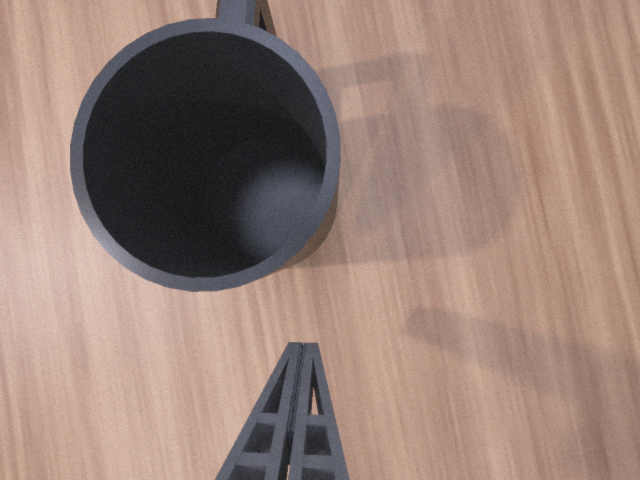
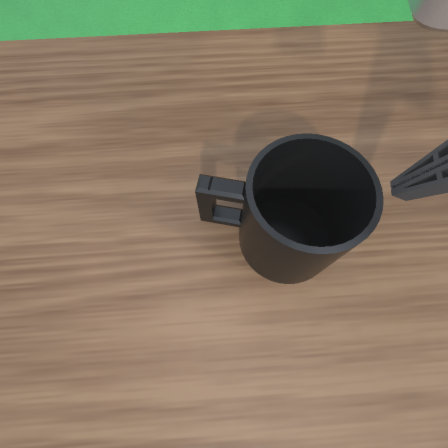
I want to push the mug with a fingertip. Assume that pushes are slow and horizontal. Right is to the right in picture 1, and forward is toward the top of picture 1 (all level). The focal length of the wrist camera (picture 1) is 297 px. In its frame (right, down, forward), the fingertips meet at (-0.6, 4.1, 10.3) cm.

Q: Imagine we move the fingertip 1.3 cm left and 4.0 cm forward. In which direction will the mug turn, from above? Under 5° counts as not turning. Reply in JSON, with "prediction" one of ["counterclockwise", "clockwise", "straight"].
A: {"prediction": "straight"}

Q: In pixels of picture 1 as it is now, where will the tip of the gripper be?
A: (267, 241)

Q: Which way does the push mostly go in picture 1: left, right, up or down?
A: up
